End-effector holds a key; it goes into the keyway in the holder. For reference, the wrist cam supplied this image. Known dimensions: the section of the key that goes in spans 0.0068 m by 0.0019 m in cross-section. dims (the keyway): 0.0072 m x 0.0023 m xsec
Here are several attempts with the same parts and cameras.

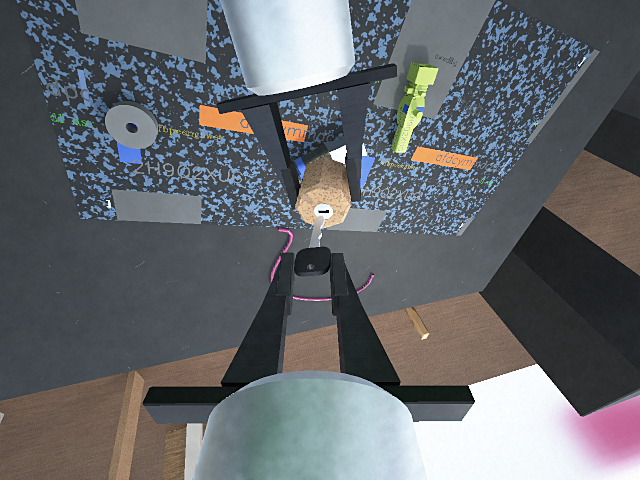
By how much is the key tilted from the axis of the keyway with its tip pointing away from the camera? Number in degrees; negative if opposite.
5
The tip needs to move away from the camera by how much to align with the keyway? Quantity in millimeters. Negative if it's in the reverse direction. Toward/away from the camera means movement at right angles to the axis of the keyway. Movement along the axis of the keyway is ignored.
-0.2

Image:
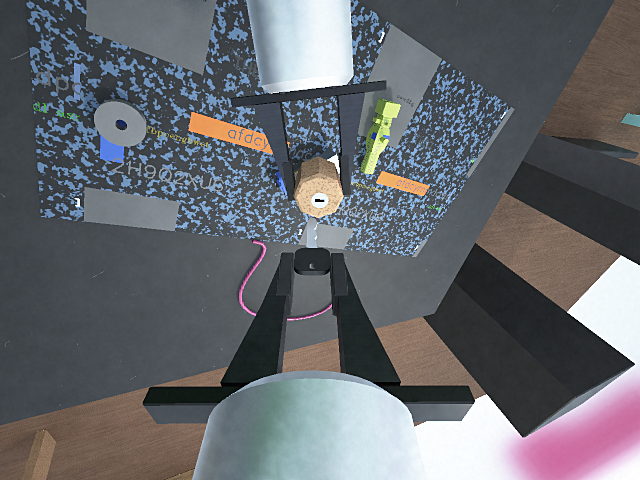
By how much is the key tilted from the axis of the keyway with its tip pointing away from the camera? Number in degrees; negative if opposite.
0
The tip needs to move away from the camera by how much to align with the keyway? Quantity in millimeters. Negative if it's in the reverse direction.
2.5

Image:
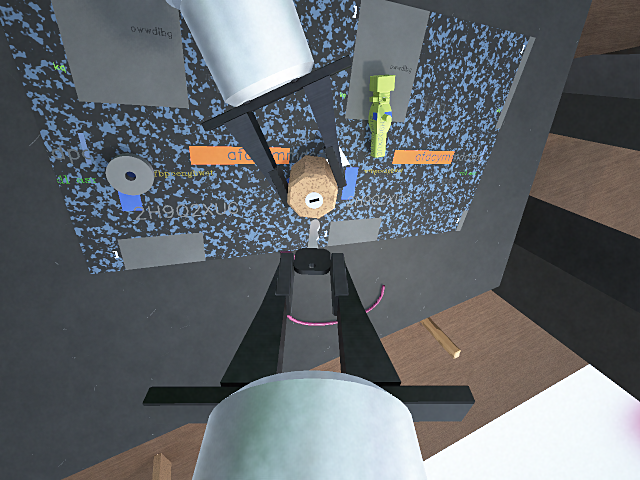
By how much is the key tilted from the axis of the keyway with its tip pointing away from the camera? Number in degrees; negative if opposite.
2
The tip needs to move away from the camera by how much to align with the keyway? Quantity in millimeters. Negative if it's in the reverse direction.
-4.5

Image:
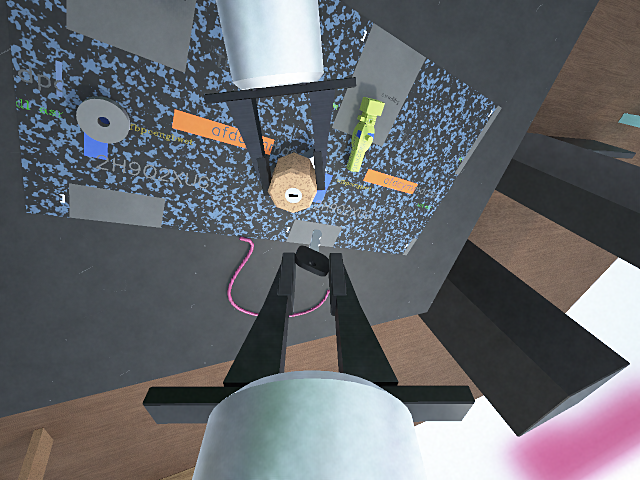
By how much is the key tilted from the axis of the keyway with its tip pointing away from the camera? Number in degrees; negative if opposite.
12
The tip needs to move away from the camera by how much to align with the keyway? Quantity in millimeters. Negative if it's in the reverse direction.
-6.6

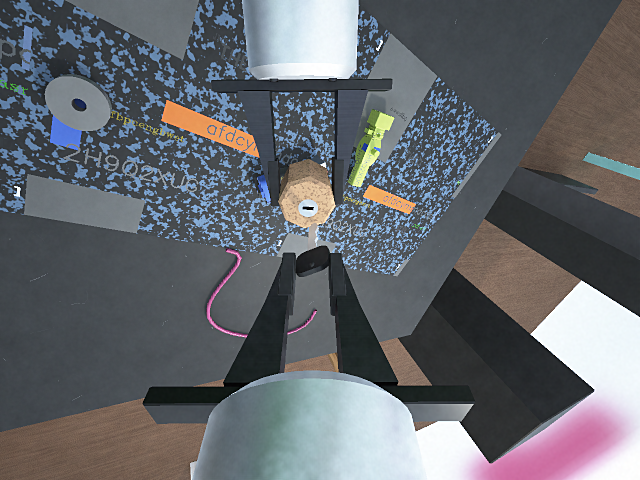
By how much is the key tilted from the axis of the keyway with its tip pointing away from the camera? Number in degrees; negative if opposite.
3
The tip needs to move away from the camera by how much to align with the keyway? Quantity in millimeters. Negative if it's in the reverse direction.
-11.6
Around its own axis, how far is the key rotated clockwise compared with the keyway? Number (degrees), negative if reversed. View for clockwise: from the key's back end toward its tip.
-31
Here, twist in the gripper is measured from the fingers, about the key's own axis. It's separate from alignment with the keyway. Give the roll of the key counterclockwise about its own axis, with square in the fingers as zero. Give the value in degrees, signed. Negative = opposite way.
26

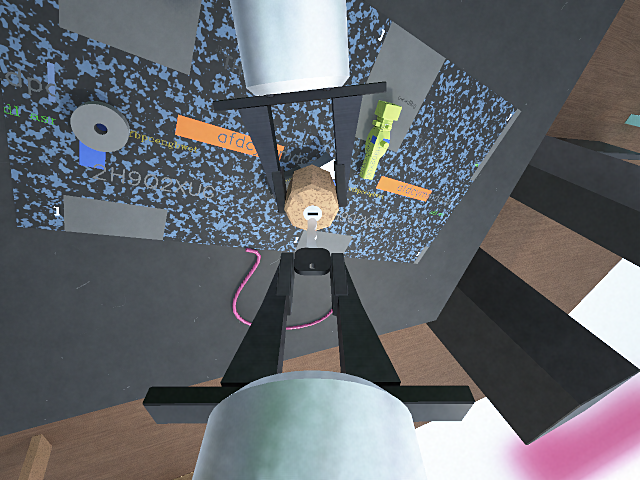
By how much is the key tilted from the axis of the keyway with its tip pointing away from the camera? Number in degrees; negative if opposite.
0
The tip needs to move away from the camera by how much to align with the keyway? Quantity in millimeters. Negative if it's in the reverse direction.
0.0

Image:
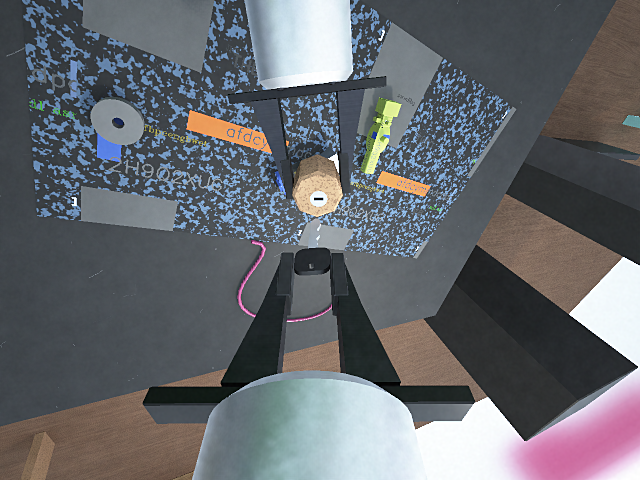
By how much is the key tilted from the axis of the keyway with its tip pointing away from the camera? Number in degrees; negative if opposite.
0
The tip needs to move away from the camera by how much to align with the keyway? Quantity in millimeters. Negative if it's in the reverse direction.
-1.1

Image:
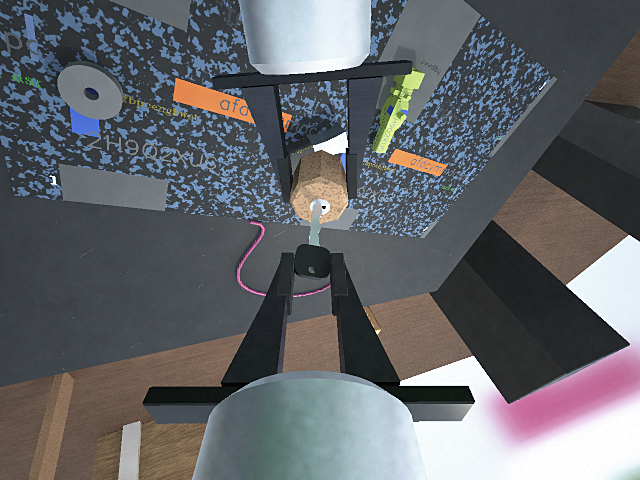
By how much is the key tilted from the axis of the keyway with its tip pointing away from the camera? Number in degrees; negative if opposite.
-10
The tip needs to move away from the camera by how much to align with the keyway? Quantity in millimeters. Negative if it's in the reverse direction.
2.9
